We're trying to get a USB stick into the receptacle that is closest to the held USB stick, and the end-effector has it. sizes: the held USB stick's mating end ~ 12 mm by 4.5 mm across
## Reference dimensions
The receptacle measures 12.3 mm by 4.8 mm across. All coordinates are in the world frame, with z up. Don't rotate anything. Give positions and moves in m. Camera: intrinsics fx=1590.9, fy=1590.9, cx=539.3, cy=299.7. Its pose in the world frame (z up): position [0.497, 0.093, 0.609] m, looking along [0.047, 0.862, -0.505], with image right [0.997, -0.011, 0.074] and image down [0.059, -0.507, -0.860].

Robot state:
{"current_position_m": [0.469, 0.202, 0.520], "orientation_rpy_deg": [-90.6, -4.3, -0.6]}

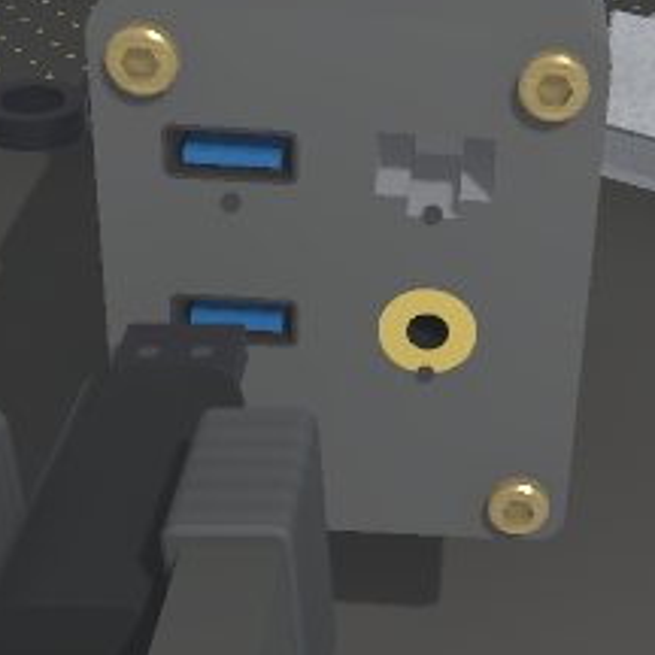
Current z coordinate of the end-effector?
0.520 m
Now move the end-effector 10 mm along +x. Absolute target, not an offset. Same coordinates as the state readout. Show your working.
Now at [0.469, 0.202, 0.520]
Move by [0.010, 0.000, 0.000]
x: 0.469 + 0.010 = 0.479
y: 0.202 + 0.000 = 0.202
z: 0.520 + 0.000 = 0.520
Final answer: [0.479, 0.202, 0.520]
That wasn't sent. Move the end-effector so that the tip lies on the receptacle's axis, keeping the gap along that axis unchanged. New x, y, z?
[0.473, 0.202, 0.520]
